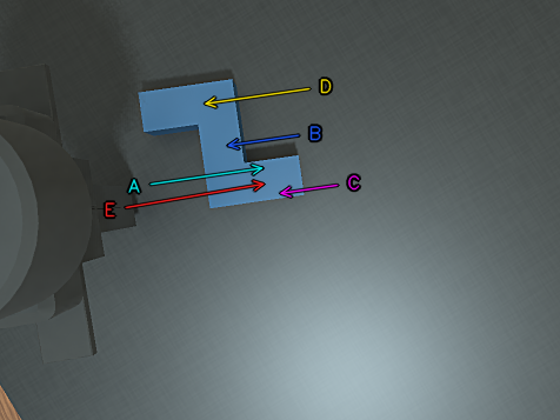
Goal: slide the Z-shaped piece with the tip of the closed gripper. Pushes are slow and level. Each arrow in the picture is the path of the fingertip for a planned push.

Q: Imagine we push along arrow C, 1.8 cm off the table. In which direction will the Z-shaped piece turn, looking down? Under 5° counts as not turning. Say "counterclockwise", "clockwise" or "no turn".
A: clockwise
